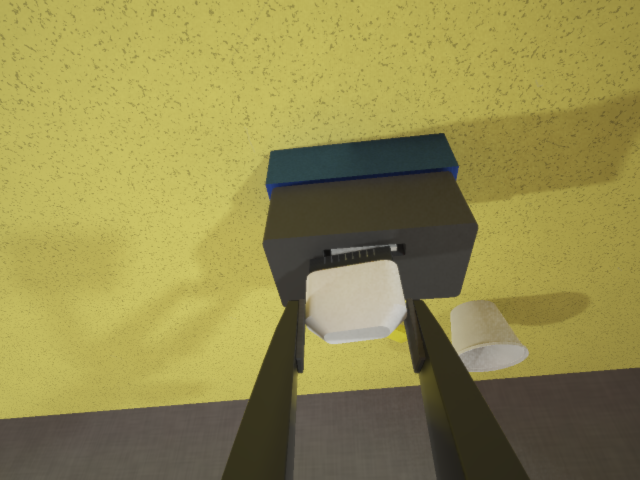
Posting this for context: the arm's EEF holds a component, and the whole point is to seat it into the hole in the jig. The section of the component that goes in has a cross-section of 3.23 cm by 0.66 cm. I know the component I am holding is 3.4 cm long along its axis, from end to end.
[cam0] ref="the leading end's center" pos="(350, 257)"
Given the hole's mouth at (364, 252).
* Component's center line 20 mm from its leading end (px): (353, 299)
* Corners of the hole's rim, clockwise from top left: (322, 249), (406, 243), (405, 255), (324, 261)
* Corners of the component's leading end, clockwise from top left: (309, 258), (390, 244), (392, 256), (313, 269)
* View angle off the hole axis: 47°
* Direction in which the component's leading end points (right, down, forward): [0.00, -0.69, 0.73]
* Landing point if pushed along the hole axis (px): (350, 255)
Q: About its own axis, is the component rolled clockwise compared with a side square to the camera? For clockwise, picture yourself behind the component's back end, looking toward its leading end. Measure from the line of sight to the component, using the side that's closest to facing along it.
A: No
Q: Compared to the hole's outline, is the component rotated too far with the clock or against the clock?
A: against
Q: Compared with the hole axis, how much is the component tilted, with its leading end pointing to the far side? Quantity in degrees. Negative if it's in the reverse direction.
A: 0
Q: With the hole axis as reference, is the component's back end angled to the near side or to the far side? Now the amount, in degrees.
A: 0°
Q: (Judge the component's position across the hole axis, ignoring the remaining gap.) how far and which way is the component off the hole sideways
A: 6 mm left
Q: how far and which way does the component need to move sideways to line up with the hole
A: 6 mm right
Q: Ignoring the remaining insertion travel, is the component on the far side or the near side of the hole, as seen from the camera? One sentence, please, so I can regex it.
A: It is on the far side.
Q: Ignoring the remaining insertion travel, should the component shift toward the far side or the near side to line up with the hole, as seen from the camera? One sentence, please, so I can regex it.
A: It should shift toward the near side.
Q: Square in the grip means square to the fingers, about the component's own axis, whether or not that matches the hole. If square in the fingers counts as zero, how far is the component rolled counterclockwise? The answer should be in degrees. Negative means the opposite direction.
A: 14
